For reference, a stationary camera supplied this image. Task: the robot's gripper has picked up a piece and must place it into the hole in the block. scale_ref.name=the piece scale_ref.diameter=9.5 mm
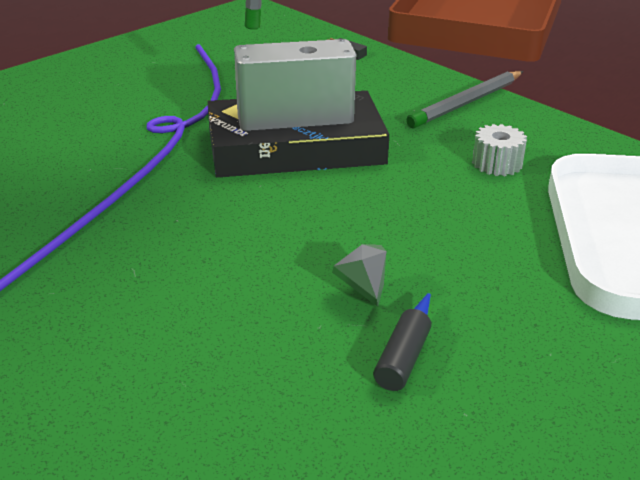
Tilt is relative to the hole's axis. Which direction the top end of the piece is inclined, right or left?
It is inclined to the right.
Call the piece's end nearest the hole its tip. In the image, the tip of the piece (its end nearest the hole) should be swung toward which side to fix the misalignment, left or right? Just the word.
right
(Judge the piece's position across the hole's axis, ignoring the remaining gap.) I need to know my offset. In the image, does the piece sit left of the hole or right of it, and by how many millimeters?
Left of it, 33.6 mm
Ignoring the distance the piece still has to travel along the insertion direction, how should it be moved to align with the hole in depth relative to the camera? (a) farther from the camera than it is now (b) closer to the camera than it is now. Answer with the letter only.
b
